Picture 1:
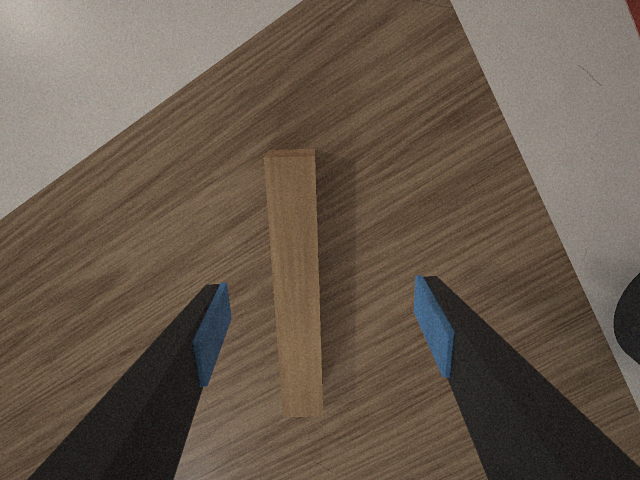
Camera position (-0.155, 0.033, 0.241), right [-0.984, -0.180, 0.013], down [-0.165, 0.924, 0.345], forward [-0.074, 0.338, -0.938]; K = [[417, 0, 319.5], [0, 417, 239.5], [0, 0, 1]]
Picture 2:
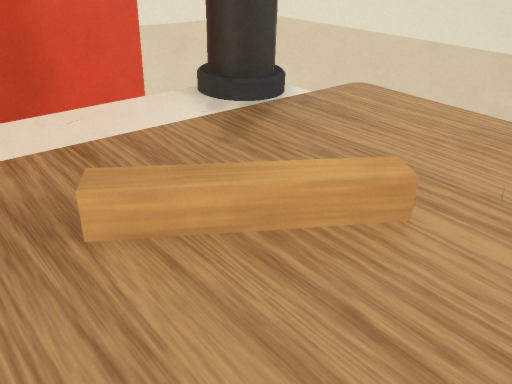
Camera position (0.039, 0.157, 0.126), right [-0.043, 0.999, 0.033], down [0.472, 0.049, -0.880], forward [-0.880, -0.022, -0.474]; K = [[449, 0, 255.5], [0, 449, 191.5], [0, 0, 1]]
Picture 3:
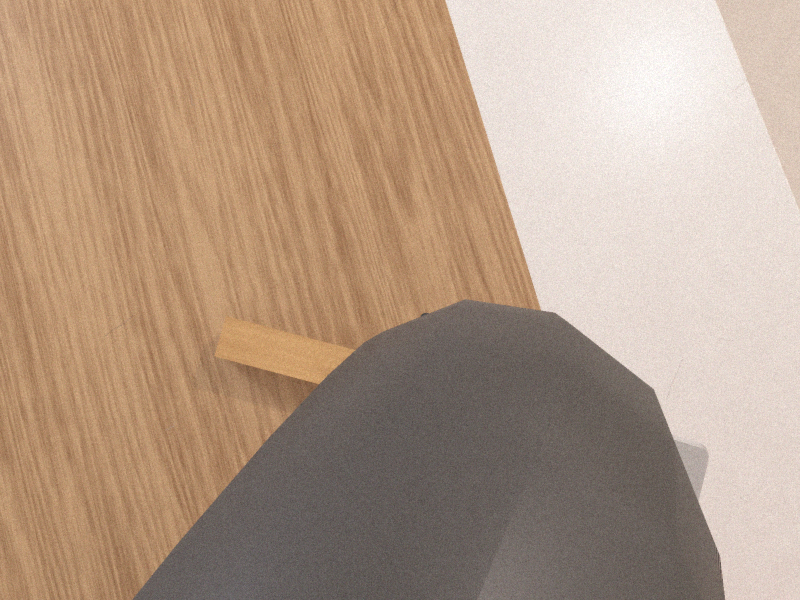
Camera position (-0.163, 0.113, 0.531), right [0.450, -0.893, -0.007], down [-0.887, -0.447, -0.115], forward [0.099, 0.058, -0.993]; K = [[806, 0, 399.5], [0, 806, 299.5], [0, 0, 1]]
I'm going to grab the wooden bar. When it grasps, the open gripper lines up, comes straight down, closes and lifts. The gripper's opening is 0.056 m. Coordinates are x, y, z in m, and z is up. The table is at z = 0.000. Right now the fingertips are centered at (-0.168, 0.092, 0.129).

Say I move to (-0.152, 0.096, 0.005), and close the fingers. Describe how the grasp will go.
It's held firmly, and lifts cleanly.

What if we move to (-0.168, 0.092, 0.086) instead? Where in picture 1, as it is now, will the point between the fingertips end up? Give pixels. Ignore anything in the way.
(320, 246)

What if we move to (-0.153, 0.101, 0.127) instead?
(267, 310)

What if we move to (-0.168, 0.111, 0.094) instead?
(311, 297)

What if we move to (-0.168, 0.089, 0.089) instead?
(320, 242)
